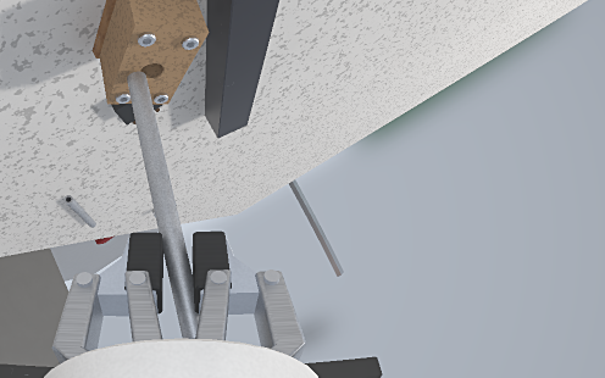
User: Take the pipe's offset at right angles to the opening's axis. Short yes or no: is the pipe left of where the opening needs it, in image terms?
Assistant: Yes
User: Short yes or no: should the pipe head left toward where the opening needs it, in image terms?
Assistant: No
